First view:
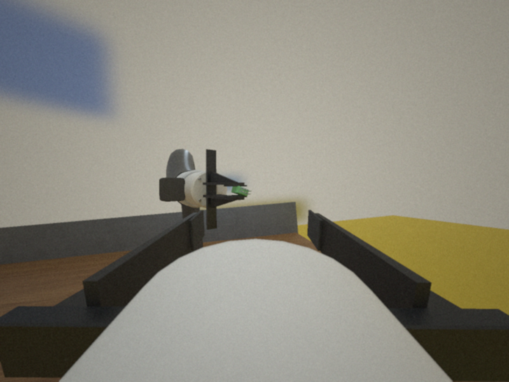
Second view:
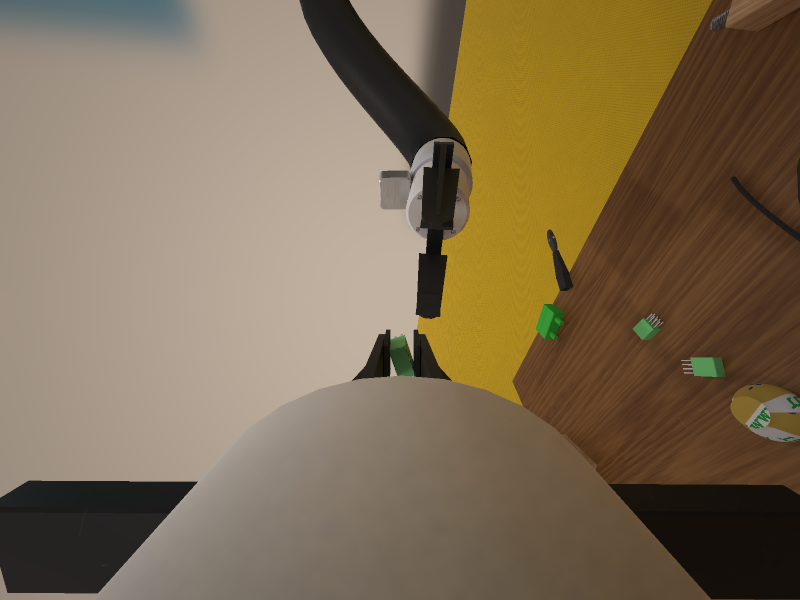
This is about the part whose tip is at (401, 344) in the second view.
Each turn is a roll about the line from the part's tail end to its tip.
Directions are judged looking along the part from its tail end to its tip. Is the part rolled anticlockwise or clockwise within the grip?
Anticlockwise
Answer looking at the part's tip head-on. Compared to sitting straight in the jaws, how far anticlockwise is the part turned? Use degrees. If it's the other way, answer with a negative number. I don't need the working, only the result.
-18
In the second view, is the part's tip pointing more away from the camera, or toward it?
Away
